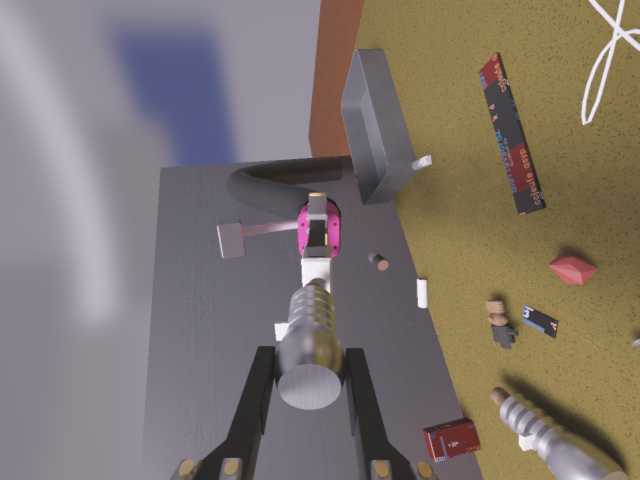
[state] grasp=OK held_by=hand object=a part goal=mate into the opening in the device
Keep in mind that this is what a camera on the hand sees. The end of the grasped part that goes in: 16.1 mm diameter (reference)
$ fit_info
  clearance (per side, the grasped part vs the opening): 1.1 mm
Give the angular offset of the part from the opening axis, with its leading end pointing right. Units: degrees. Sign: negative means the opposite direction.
-1
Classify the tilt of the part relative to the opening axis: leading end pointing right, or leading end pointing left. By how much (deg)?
left, 1 degree
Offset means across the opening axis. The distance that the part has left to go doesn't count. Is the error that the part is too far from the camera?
No
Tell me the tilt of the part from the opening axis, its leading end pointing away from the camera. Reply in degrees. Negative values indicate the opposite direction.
-2
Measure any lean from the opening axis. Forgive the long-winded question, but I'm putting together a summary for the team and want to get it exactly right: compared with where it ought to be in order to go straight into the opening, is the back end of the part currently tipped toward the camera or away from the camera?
Away
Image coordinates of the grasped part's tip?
[312, 289]
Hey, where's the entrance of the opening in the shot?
[317, 286]
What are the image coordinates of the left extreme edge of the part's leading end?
[303, 289]
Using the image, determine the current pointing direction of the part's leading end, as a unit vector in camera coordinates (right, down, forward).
[-0.01, -0.36, 0.93]
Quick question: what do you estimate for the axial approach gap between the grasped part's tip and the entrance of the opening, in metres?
0.013 m
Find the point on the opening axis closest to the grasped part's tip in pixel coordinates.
[317, 294]
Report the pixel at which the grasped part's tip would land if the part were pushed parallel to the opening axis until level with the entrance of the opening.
[313, 281]
